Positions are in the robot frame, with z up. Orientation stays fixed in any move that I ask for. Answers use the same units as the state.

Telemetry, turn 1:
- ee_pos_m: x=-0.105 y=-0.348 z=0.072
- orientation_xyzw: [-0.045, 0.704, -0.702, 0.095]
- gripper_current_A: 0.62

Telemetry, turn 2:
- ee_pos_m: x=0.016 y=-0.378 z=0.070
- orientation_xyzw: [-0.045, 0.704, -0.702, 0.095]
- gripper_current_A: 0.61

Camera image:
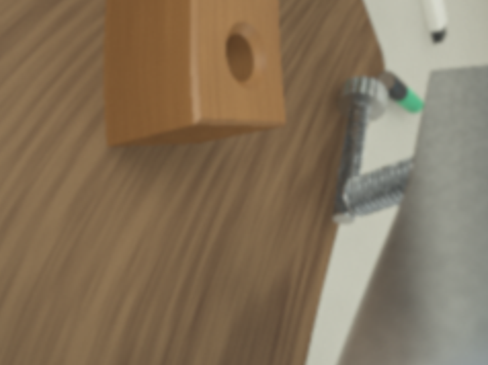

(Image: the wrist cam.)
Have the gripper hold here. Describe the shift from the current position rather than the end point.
x=0.000 y=0.000 z=0.000

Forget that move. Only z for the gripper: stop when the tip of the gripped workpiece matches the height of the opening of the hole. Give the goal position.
x=0.016 y=-0.378 z=0.056

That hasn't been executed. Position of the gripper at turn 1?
x=-0.105 y=-0.348 z=0.072
